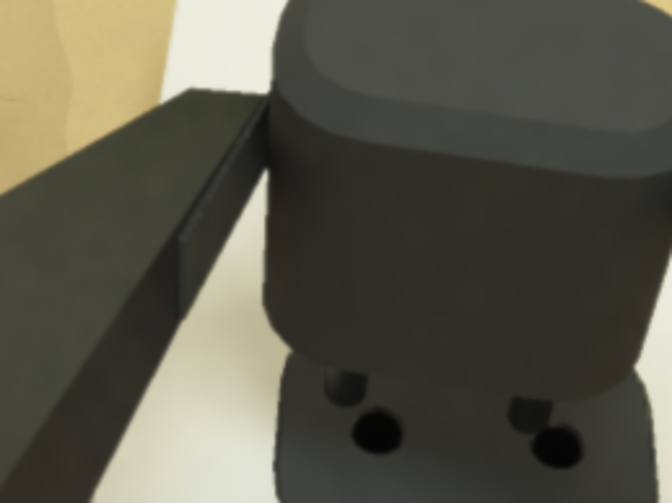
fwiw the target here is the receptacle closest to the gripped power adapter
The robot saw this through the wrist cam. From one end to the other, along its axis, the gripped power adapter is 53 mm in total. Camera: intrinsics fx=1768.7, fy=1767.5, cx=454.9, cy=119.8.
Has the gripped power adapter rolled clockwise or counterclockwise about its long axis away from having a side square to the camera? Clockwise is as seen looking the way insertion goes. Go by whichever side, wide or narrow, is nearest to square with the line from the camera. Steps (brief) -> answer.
Across its tip, its midline runs from [325, 389] to [548, 422]
Square to the camera, that would run from [325, 386] to [547, 425]
So it's rolled about 2° counterclockwise
Answer: counterclockwise
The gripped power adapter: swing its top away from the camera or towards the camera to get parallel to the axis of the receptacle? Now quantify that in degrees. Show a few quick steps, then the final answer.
If it were straight, the gripped power adapter would be seen about 35° from end-on
It's seen about 34° from end-on
Its top leans 35 - 34 = 1° towards the camera, so its tip points away from the camera
Answer: 1° away
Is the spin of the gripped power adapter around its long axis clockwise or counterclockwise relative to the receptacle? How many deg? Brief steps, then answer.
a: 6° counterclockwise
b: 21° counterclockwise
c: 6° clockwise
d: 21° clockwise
Across its tip, its midline runs from [325, 389] to [548, 422]
Matched to the receptacle, that would run from [323, 398] to [548, 413]
So it's rolled about 6° clockwise
Answer: c
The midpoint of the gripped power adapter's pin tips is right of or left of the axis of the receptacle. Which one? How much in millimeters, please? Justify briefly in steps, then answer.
Tip at [436, 405], receptacle at [468, 437]
Gap along the axis ≈ 4.3 mm
Pushed straight in, it lands at [431, 429]
Its miss has a component of 38.0 px left
Scale that way ≈ 9.57 px/mm
Offset = 38.0 / 9.57 = 4.0 mm
Answer: 4.0 mm left
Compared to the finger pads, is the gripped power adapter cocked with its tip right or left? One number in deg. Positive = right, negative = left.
-5
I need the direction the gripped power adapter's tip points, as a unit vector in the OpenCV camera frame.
[-0.10, 0.67, 0.73]
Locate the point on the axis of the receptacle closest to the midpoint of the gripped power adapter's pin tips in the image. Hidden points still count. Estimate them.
[474, 414]
